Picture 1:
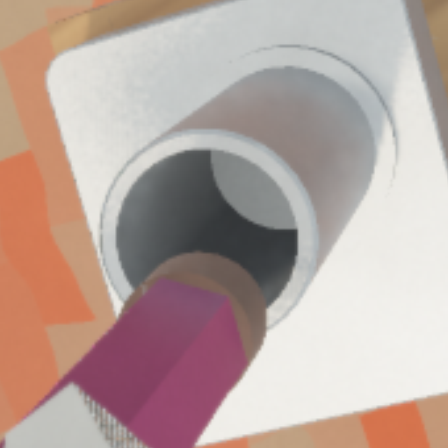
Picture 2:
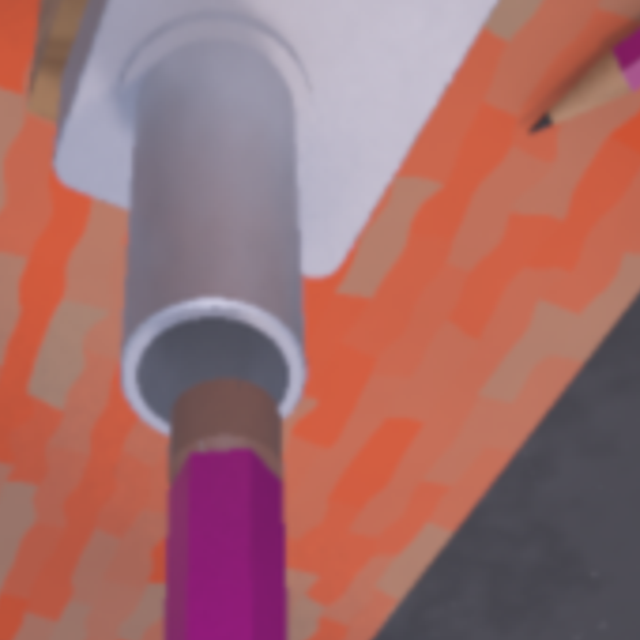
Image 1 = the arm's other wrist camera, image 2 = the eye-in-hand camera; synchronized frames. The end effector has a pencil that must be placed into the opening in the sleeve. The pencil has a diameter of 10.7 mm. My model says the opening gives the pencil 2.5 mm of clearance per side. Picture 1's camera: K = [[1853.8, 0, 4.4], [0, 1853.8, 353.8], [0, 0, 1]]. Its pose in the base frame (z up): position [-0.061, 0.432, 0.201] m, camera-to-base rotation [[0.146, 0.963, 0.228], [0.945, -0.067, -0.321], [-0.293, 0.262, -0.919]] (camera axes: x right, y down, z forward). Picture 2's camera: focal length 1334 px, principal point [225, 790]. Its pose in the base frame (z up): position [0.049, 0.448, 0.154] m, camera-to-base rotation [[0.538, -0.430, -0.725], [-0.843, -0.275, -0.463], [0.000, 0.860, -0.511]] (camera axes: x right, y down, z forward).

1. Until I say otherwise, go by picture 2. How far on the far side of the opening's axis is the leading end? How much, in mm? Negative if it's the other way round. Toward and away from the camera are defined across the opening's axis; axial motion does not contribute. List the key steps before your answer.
Picture 2: leading end at [225, 414], opening at [213, 379]
Picture 1: leading end at [203, 314], opening at [205, 240]
Let g be the gap along the axis, d the offset away from picture 2's camera, and s the offset to the right in picture 2
s ≈ 1.2 mm
In picture 2 it looks 3.2 mm out along the axis: 0.67 g + 0.74 d = 3.2
In picture 1 it looks 4.0 mm across the axis (right is positive): -0.99 d - 0.15 s = 4.0
Solving: g = 9.4 mm, d = -4.2 mm
Final answer: -4.2
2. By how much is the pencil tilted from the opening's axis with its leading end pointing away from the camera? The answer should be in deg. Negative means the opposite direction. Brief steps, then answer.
Leading end at [225, 414]
20 mm back along its center line: [225, 578]
If it were straight, that would be at [225, 578]
The difference has a component of 0.0 px away from the camera
At about 7.4 px/mm, that's 0.0 / 7.4 = 0.0 mm
Its back end leans asin(0.0 / 20) = 0° that way
Final answer: 0
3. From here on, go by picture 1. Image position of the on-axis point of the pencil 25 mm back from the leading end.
[132, 403]
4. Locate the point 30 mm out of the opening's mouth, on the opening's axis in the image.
[122, 328]
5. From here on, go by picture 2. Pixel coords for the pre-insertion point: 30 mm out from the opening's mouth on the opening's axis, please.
[211, 613]
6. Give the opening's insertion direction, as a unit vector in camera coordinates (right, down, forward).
[0.00, -0.86, 0.51]
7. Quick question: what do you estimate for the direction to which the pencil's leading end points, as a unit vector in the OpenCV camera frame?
[0.00, -0.86, 0.51]
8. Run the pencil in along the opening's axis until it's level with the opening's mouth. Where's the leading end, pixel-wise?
[225, 346]
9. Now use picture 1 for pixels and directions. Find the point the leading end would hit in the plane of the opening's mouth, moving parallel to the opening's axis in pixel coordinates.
[225, 287]
